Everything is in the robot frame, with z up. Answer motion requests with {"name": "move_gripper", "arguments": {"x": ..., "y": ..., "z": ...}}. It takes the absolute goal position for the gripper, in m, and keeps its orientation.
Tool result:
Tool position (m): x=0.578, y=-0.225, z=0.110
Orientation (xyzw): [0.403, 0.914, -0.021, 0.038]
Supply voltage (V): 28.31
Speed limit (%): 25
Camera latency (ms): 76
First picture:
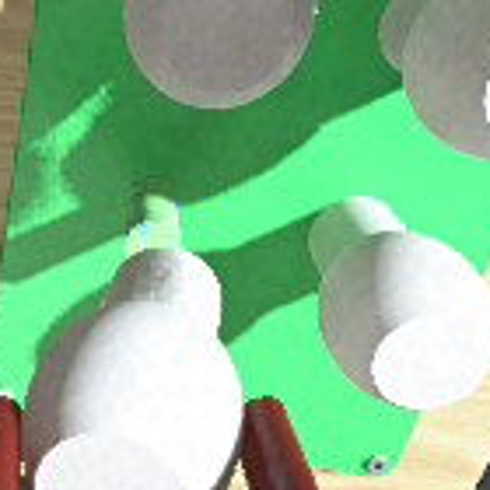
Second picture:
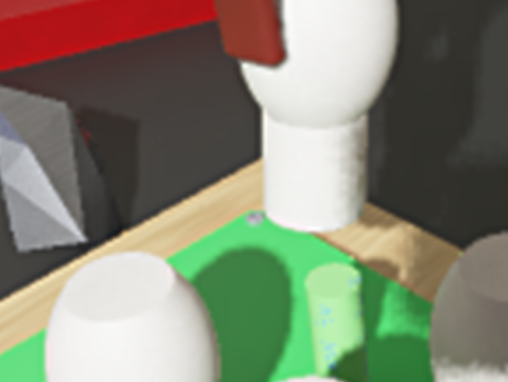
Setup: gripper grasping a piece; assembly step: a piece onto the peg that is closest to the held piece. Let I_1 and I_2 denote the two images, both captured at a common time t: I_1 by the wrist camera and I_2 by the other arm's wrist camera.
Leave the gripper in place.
{"name": "move_gripper", "arguments": {"x": 0.578, "y": -0.225, "z": 0.110}}
